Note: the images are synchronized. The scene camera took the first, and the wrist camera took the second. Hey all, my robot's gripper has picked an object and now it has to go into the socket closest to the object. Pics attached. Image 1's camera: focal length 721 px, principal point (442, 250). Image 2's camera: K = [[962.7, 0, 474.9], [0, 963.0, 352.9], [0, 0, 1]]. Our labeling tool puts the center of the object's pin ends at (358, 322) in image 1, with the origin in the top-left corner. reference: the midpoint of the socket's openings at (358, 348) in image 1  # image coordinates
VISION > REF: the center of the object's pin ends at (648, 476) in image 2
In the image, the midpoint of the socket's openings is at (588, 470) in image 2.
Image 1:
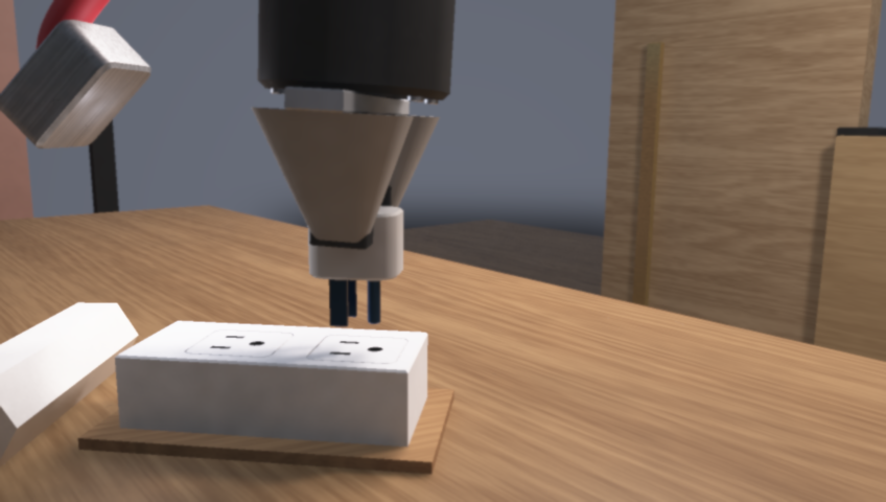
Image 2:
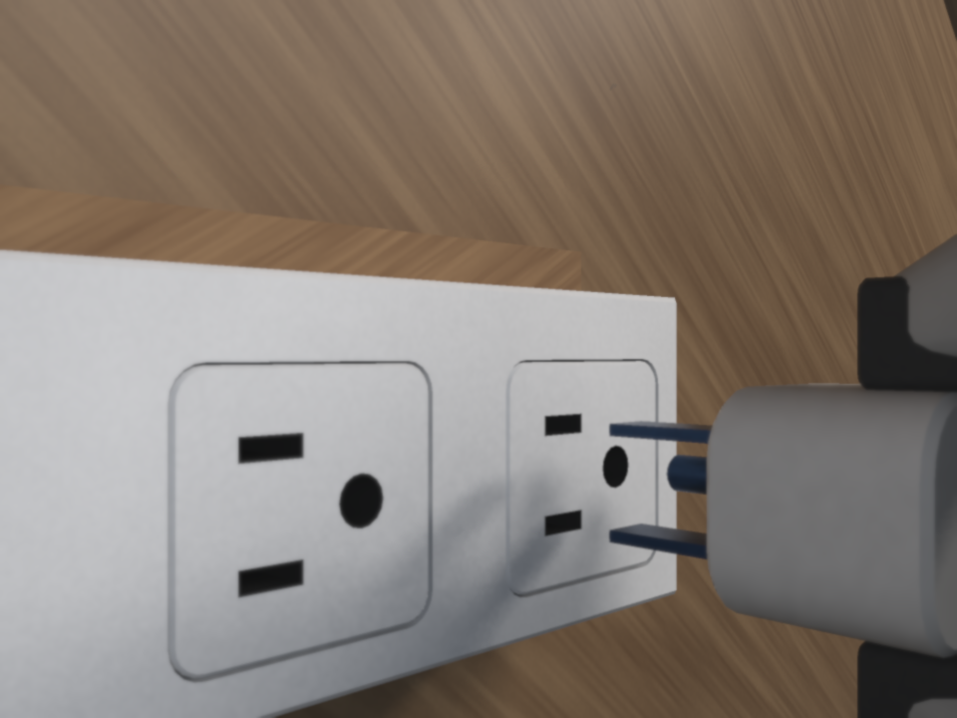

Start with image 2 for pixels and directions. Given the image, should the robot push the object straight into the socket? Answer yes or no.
Yes. It's lined up and straight, so slide it straight in.
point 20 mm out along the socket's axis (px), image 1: (358, 293)
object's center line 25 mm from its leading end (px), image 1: (356, 252)
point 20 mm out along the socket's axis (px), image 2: (721, 484)
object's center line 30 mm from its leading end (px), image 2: (887, 503)
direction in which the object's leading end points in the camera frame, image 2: [-0.70, 0.00, 0.72]
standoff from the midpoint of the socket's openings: 9.7 mm
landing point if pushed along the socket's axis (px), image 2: (587, 469)
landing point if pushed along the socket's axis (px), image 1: (358, 348)

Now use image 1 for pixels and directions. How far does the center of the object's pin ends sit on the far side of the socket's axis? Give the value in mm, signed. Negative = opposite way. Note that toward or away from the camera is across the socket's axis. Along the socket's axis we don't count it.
0.1
